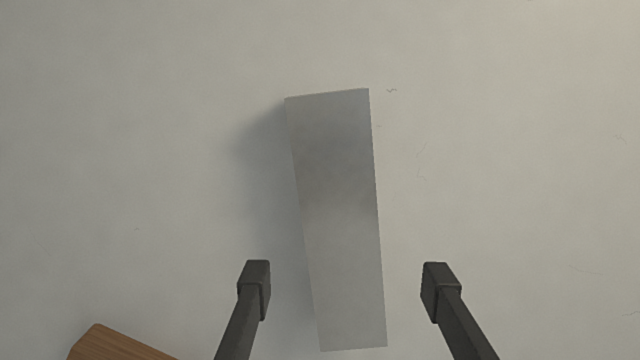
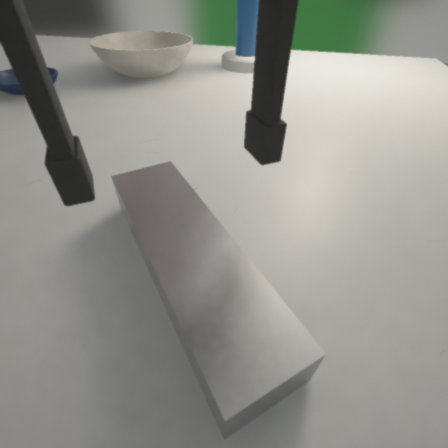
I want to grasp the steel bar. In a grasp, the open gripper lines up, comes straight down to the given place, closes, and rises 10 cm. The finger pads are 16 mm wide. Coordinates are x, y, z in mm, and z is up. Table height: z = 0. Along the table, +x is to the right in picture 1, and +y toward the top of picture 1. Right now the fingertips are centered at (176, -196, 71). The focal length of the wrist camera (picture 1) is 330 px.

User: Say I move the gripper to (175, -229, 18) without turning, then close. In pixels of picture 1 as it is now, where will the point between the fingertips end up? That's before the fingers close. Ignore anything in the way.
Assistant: (338, 277)

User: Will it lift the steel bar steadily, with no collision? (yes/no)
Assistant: no
